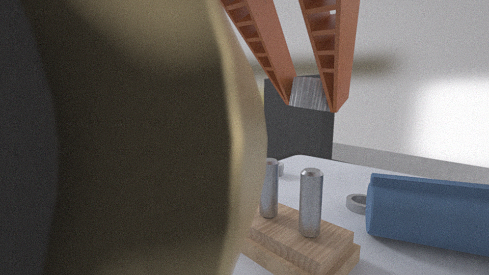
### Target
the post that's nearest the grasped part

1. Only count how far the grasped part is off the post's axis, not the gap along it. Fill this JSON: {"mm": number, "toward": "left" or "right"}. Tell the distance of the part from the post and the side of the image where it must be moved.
{"mm": 1.2, "toward": "right"}

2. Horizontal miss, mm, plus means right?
-1.2 mm

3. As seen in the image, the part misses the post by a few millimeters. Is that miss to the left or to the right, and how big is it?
To the left, 1.2 mm

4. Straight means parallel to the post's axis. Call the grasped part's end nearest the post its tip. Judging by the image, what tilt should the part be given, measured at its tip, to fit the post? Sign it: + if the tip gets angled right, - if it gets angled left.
8°

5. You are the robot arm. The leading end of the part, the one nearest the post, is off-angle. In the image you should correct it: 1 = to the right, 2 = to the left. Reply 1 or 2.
1

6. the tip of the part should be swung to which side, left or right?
right
